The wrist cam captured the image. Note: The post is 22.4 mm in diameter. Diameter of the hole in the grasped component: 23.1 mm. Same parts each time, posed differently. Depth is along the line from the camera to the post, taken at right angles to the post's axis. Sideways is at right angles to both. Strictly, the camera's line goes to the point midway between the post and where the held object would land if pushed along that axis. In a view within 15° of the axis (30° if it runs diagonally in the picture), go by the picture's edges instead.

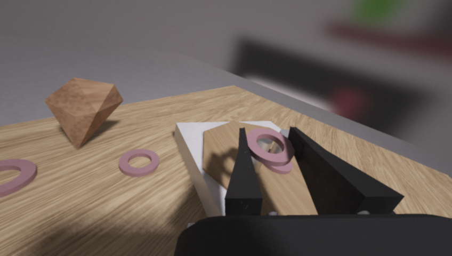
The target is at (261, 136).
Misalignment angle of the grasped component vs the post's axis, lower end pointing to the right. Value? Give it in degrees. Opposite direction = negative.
2
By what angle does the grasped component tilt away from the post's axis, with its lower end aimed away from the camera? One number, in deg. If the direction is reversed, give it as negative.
10
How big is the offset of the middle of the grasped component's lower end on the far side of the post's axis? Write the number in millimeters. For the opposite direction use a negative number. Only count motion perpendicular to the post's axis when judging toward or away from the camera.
-22.2
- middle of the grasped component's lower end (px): (268, 147)
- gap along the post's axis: 4.2 mm

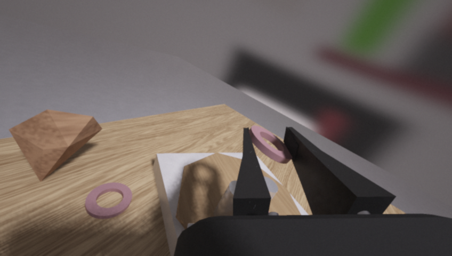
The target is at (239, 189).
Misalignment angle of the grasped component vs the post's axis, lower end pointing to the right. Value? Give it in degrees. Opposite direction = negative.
-8
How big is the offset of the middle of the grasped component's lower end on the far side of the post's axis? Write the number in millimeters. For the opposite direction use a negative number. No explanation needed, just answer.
-1.6
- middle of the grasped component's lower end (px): (267, 145)
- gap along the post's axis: 54.6 mm

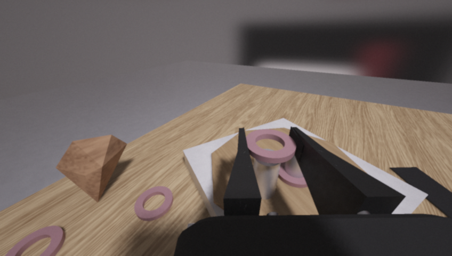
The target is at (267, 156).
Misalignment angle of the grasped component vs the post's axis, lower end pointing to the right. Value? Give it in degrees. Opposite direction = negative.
0
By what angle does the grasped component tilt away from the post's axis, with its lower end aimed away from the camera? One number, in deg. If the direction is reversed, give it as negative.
0
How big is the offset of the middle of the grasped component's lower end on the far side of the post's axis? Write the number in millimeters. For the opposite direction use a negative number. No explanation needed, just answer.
0.0
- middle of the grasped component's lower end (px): (269, 146)
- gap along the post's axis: 10.6 mm

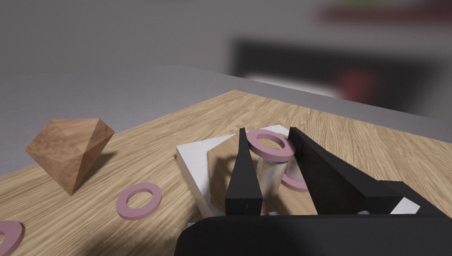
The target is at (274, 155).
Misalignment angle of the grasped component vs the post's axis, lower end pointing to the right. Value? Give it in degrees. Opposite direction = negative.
-4
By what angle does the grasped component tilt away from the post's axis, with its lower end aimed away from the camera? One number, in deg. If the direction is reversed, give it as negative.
-2
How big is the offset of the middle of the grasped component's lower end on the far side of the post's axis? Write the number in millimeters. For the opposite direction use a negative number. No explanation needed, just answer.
2.6
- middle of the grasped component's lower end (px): (268, 146)
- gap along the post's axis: 5.0 mm

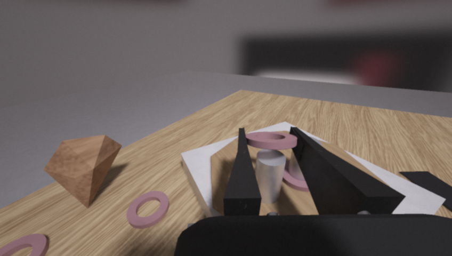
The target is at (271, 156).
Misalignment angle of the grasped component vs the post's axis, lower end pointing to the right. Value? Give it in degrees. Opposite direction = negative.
5
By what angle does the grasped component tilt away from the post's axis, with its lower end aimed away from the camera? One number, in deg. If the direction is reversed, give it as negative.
-17
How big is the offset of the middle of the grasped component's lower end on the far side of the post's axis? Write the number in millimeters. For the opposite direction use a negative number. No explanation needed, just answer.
6.4
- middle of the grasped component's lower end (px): (269, 142)
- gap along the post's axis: 8.7 mm

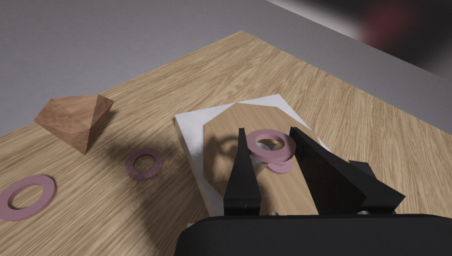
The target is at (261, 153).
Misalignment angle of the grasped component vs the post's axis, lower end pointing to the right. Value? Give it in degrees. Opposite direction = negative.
23
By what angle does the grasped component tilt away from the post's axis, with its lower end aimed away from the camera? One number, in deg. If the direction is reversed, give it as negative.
-9
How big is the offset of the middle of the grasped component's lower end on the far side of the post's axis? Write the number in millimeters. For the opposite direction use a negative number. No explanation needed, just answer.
-4.5
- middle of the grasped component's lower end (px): (269, 146)
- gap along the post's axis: 18.6 mm

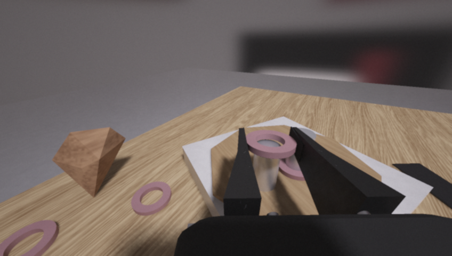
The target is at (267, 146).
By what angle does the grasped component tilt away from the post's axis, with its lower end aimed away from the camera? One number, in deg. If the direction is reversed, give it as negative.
-6
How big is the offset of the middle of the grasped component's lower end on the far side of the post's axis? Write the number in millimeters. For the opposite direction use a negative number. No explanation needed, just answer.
-2.8
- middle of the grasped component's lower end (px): (269, 145)
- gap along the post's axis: 3.0 mm

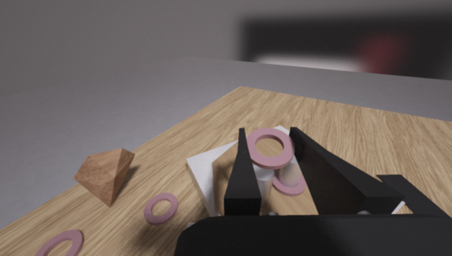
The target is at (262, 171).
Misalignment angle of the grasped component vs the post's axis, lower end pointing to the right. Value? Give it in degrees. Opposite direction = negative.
1
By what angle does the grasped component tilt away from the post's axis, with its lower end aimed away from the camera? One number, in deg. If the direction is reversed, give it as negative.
14
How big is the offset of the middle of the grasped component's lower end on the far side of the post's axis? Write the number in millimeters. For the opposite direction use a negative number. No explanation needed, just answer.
-4.5
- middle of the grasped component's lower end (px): (268, 148)
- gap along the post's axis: 32.1 mm
